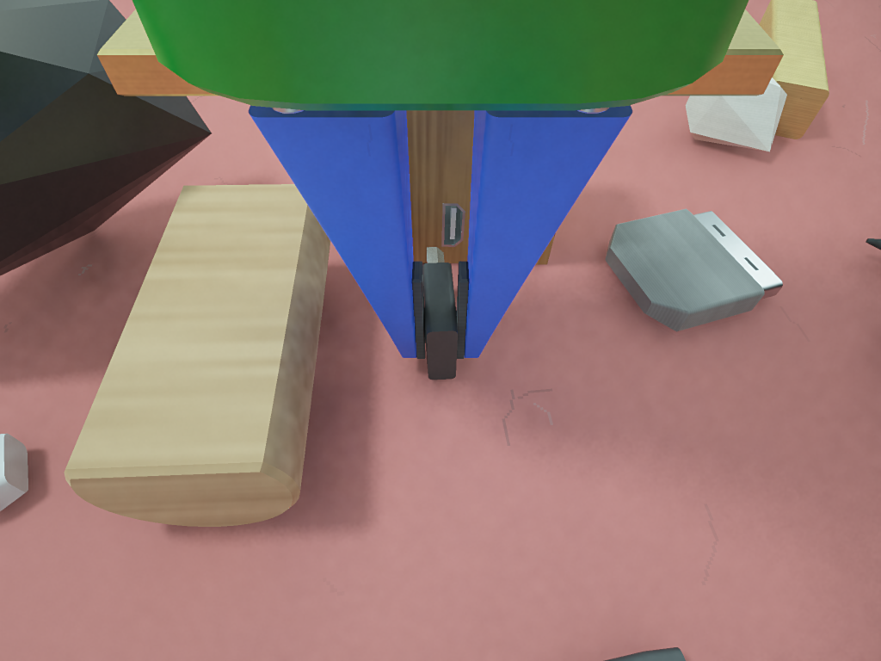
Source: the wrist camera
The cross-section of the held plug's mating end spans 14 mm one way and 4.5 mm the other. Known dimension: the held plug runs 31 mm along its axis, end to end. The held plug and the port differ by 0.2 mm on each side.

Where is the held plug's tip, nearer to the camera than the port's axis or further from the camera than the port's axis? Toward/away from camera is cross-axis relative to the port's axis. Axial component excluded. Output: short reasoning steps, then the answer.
Tip at (435, 265), port at (453, 226)
Gap along the axis ≈ 10.7 mm
Pushed straight in, it lands at (435, 238)
Its miss has a component of 12.7 px further from the camera
Scale that way ≈ 2.68 px/mm
Offset = 12.7 / 2.68 = 4.7 mm
=> Further
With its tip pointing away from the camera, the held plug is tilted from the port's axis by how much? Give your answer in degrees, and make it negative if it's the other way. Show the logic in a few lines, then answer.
If it were straight, the held plug would be seen about 45° from end-on
It's seen about 44° from end-on
Its back end leans 45 - 44 = 1° nearer to the camera, so its tip points further from the camera
=> +1
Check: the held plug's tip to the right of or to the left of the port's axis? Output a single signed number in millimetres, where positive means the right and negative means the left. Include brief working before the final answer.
Tip at (435, 265), port at (453, 226)
Gap along the axis ≈ 10.7 mm
Pushed straight in, it lands at (435, 238)
Its miss has a component of 17.8 px to the left
Scale that way ≈ 3.52 px/mm
Offset = 17.8 / 3.52 = 5.1 mm
=> -5.1
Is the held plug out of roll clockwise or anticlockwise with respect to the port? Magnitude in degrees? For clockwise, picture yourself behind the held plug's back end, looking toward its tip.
1° anticlockwise
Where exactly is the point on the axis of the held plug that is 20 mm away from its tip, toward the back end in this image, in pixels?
(439, 321)
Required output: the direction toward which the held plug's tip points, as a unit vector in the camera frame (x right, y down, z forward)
[-0.06, -0.78, 0.62]
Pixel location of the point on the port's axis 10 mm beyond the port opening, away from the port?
(453, 251)
